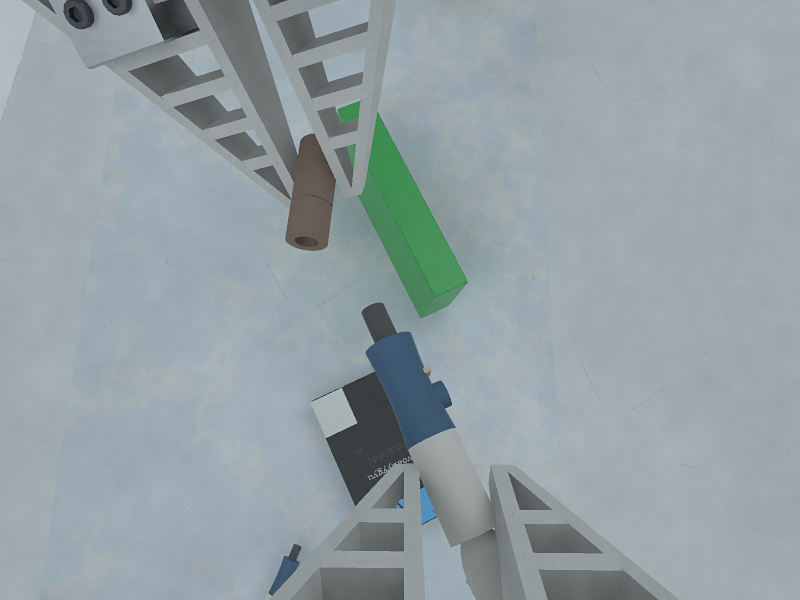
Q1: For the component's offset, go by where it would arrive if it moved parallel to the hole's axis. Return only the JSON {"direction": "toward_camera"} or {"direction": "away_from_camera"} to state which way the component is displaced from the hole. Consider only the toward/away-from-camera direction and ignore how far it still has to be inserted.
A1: {"direction": "toward_camera"}
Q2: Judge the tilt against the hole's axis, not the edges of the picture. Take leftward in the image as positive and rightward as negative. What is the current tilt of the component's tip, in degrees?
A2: 28°
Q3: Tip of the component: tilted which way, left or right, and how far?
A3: 28° to the left
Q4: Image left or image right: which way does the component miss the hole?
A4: Image right
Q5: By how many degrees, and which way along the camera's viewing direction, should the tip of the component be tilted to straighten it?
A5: 6° toward the camera
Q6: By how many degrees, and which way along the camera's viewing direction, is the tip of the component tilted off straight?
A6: 6° away from the camera
